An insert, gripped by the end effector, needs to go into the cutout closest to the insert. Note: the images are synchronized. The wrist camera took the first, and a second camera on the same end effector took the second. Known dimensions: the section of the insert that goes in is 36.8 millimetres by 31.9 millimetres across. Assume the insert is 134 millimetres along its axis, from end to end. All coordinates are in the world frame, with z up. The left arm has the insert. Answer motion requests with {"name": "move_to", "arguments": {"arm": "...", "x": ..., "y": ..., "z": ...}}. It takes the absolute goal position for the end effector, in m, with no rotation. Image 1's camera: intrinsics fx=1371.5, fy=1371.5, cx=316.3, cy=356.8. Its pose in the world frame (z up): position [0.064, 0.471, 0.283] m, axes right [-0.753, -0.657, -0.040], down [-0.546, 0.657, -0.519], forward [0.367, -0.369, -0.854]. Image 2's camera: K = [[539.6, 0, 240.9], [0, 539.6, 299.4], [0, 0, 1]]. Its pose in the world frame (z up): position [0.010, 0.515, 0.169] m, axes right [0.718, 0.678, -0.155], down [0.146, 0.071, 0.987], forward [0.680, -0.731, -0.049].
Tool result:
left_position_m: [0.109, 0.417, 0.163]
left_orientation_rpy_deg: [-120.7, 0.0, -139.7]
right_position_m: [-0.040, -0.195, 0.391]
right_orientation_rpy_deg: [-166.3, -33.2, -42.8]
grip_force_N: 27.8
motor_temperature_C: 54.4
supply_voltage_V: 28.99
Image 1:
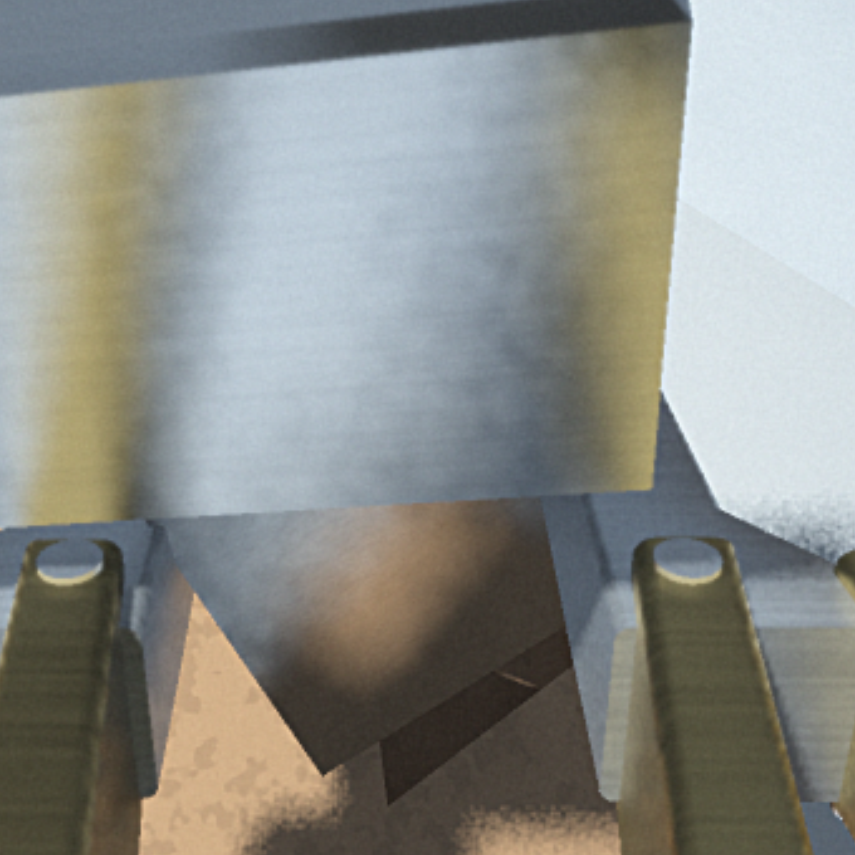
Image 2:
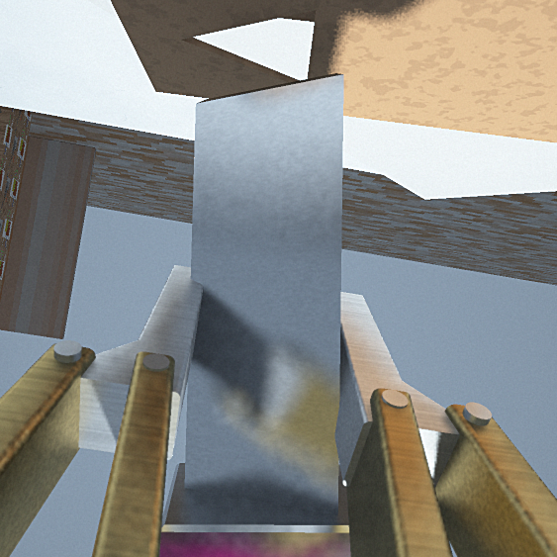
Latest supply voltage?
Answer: 28.99 V
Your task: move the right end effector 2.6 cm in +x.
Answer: {"name": "move_to", "arguments": {"arm": "right", "x": -0.014, "y": -0.195, "z": 0.391}}
